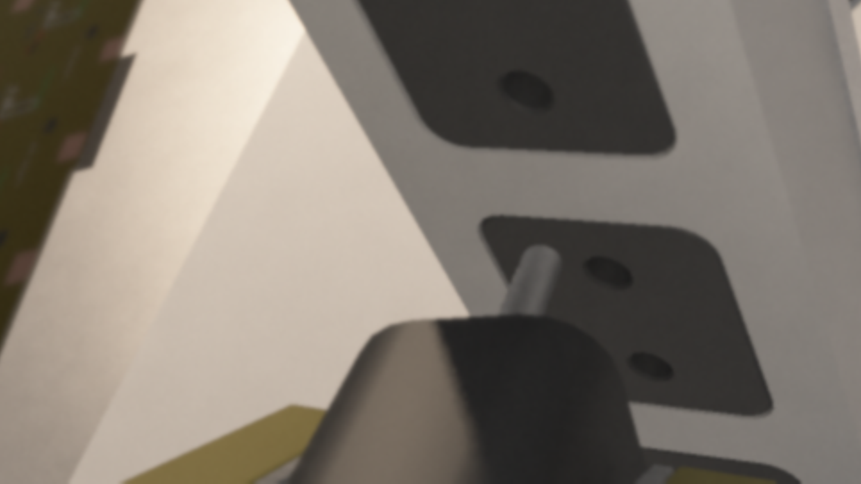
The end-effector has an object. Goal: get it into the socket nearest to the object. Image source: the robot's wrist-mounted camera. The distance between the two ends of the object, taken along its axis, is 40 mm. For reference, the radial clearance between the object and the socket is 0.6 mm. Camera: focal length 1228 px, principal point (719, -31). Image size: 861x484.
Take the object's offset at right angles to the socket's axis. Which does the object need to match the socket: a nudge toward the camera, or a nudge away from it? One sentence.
It needs a nudge away from the camera.
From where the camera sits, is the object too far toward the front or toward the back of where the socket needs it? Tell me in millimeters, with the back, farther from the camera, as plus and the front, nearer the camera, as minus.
-11 mm
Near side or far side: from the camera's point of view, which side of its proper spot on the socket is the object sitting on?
Near side
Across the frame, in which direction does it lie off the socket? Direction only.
left
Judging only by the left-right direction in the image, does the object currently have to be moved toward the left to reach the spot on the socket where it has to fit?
No
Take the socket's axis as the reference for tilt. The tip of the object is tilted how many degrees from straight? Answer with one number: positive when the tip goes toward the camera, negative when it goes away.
-17.1°
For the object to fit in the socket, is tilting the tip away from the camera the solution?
No
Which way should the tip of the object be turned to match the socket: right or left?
Right
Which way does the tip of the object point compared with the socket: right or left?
Left
